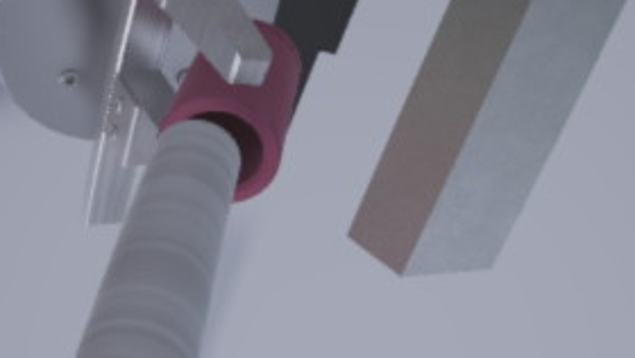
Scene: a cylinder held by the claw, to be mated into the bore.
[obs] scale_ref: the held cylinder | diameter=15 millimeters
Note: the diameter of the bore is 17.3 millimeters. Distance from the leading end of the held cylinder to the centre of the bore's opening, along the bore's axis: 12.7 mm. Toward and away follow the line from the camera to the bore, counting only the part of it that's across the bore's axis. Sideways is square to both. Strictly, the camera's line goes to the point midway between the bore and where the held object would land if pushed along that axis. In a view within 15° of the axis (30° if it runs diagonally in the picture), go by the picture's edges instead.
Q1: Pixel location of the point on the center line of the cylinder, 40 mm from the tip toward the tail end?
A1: (152, 305)

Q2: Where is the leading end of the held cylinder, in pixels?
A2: (198, 153)

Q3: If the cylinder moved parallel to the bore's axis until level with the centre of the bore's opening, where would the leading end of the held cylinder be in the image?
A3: (211, 118)

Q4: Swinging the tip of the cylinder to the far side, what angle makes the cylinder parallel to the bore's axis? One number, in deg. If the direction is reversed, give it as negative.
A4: -1

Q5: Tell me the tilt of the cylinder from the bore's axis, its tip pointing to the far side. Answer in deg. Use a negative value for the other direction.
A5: 1

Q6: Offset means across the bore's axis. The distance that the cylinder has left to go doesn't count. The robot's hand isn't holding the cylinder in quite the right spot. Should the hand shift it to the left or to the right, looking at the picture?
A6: It should shift it to the right.

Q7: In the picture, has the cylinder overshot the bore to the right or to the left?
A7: It has overshot to the left.

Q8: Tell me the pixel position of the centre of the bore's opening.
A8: (217, 153)

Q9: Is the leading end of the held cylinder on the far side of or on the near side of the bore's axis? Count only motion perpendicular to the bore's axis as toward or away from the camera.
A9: Near side

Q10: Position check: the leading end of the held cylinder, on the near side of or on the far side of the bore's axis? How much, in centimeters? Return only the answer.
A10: Near side, 0.68 cm
